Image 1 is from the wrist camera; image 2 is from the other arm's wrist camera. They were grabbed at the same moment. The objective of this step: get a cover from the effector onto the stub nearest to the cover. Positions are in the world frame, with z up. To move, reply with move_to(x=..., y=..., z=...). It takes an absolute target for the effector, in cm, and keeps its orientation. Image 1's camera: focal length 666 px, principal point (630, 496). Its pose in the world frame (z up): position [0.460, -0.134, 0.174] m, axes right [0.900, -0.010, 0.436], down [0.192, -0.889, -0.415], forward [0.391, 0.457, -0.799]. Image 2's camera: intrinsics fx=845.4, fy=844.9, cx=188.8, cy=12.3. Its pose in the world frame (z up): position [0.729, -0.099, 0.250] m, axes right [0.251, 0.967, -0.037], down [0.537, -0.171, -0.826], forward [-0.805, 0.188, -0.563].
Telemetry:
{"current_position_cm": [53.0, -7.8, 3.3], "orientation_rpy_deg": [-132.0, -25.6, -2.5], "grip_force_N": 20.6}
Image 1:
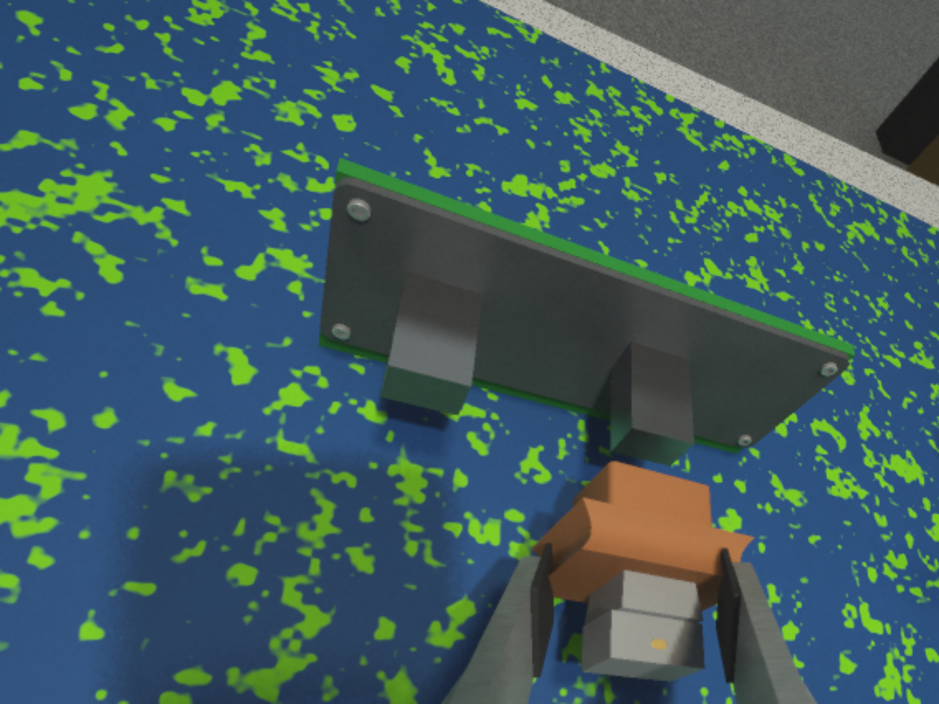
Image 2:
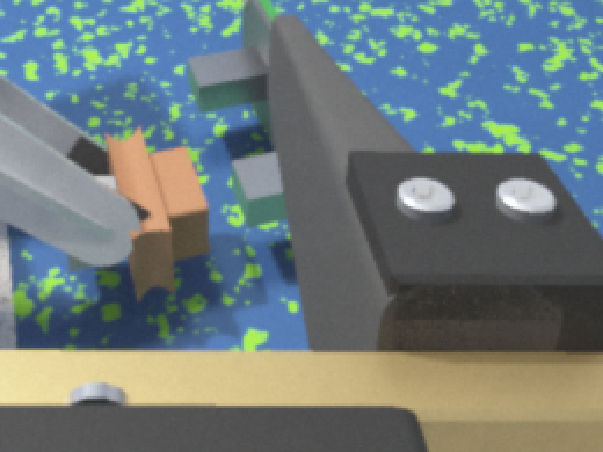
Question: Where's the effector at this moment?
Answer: [53.0, -7.8, 3.3]
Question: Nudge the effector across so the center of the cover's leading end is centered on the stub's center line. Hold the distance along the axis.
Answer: move_to(x=53.3, y=-7.8, z=3.4)
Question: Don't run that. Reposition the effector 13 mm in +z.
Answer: move_to(x=53.0, y=-7.8, z=4.6)
